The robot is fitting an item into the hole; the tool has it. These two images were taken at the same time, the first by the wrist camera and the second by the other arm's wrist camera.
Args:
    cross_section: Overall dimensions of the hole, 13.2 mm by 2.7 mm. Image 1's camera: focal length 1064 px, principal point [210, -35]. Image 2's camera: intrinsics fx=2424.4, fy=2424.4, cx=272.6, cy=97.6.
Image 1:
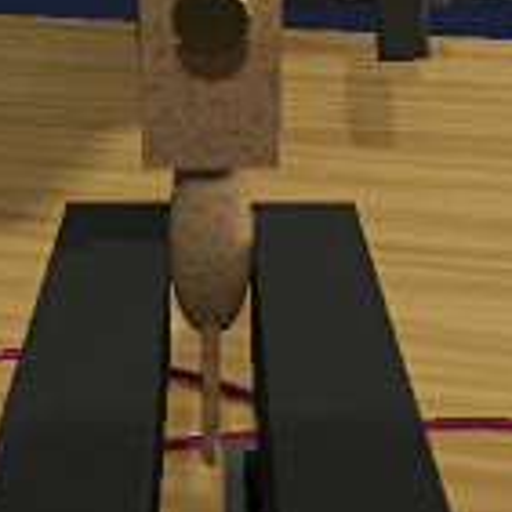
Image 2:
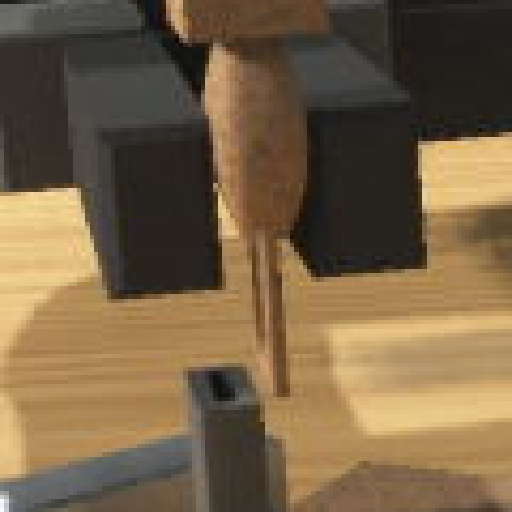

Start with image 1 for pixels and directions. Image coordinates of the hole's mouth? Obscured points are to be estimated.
[254, 483]
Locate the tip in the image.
[210, 436]
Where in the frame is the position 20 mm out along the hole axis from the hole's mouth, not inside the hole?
[255, 343]
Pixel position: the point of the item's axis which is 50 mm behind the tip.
[210, 83]
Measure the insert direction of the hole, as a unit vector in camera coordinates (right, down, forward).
[0.00, 0.98, 0.21]
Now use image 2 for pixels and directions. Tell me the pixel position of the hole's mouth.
[221, 386]
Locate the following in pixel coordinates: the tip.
[274, 383]
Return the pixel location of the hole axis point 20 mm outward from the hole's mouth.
[208, 226]
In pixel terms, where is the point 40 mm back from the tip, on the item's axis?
[248, 52]
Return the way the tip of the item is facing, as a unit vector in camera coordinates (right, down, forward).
[0.08, 0.98, 0.17]
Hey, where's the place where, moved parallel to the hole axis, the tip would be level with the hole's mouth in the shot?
[275, 397]
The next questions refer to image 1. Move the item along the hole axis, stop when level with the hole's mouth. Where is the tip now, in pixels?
[210, 447]
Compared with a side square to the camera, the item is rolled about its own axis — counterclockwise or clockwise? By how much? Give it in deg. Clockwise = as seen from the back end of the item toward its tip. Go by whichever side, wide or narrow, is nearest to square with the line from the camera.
0°
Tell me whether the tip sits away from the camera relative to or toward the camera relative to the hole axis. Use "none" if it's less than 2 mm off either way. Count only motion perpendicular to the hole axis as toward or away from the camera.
Away
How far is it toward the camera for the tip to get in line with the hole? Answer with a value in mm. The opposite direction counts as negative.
+7.0
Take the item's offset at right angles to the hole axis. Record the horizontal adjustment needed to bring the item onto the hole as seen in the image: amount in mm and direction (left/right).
5.8 mm right
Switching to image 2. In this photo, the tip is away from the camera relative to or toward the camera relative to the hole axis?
Toward
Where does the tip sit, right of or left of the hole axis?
Right
